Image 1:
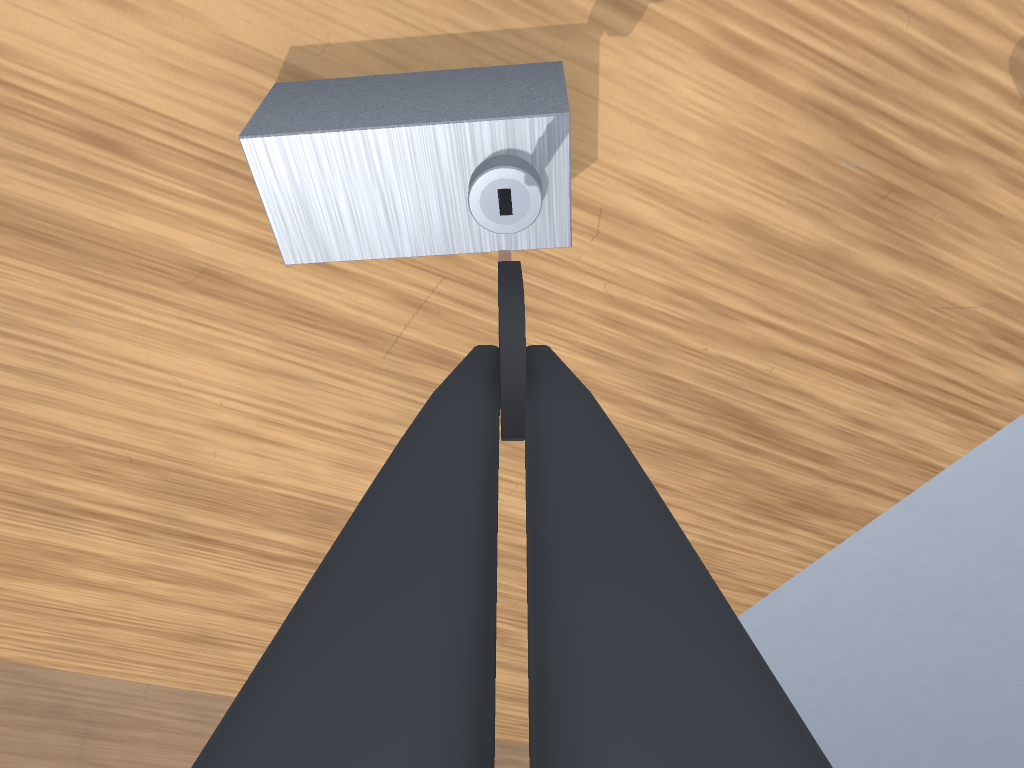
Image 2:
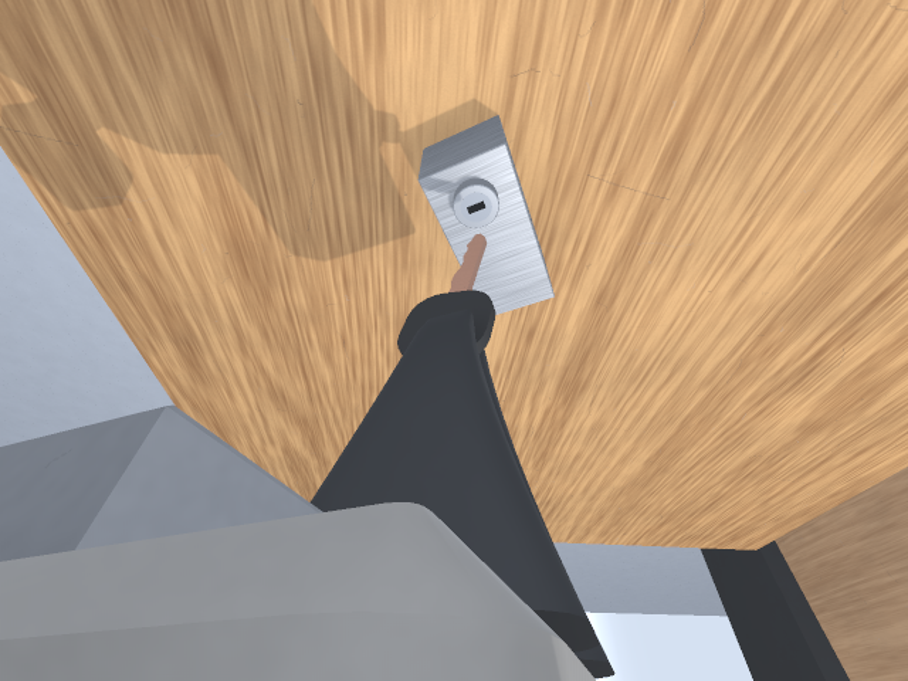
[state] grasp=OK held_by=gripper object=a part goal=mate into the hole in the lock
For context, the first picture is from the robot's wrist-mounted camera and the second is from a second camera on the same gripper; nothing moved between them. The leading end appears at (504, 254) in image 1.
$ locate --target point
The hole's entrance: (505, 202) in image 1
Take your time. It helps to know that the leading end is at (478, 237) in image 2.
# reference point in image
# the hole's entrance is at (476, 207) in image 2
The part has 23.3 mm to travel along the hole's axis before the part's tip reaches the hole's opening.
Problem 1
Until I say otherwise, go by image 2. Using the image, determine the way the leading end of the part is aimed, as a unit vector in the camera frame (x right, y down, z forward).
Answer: [0.24, -0.71, 0.66]
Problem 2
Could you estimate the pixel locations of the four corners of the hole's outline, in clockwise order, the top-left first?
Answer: (466, 207), (483, 200), (486, 207), (469, 214)
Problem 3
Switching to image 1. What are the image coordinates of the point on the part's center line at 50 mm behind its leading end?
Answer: (511, 359)
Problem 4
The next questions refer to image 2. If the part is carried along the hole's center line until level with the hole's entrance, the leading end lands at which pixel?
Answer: (476, 207)
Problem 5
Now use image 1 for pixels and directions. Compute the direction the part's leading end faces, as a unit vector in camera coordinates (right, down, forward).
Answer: [-0.03, -0.50, 0.86]
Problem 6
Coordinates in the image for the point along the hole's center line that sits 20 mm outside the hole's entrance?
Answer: (504, 245)
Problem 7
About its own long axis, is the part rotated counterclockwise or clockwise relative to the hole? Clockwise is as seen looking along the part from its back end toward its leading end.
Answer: clockwise
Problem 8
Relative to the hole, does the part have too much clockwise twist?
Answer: Yes.
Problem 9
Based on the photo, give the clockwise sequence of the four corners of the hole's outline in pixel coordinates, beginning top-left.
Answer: (497, 189), (510, 188), (512, 214), (499, 215)
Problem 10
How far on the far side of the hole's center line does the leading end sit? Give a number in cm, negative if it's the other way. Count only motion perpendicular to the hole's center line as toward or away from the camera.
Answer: 0.0
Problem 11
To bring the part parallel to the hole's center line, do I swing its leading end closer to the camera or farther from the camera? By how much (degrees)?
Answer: closer, 14°
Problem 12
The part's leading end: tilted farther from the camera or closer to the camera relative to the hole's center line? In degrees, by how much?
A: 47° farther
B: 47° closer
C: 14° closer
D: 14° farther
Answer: D
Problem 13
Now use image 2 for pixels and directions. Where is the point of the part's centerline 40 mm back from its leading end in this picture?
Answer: (452, 310)
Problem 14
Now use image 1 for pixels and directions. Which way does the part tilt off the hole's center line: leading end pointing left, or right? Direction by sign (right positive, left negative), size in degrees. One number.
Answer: -2
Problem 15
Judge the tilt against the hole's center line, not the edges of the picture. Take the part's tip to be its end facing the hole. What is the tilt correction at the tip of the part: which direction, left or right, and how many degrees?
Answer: Right, 2°
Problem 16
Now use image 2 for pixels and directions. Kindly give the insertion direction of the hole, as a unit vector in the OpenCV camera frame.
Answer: [0.00, -0.70, 0.72]
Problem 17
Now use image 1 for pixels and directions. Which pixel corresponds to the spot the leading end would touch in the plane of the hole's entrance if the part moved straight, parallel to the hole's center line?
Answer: (505, 202)
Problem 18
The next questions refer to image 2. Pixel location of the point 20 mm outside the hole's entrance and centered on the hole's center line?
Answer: (478, 232)
